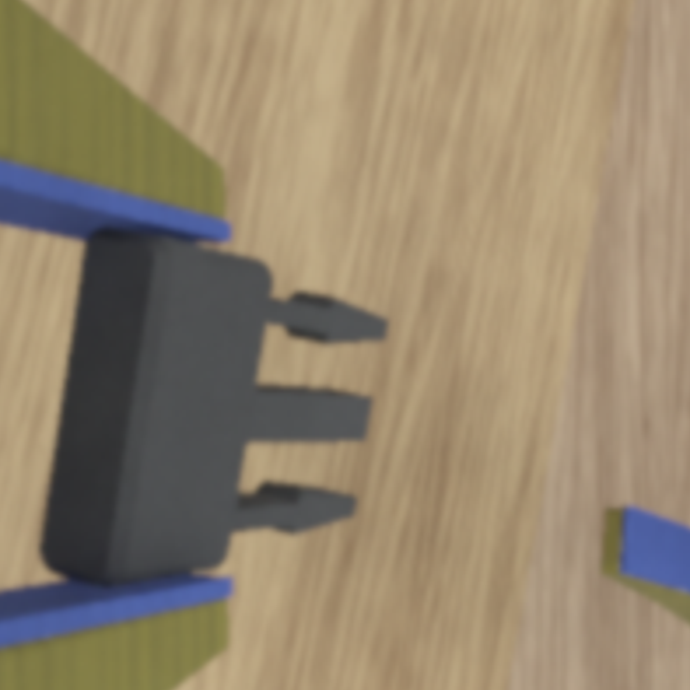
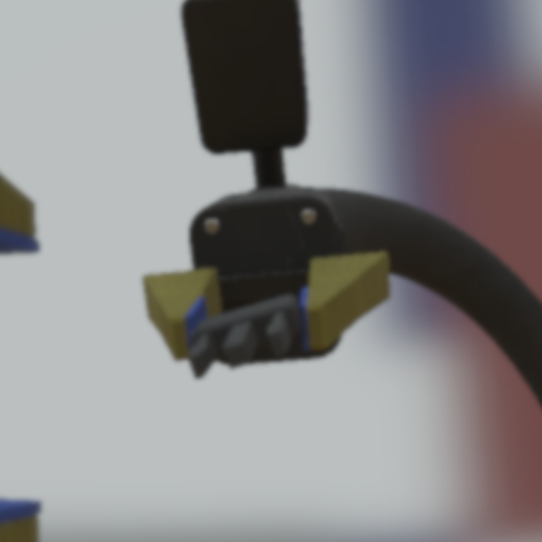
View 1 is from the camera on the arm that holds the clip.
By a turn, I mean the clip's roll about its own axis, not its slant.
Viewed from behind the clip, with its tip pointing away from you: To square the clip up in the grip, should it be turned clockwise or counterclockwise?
counterclockwise
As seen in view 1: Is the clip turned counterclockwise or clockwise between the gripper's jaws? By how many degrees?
clockwise, 11°
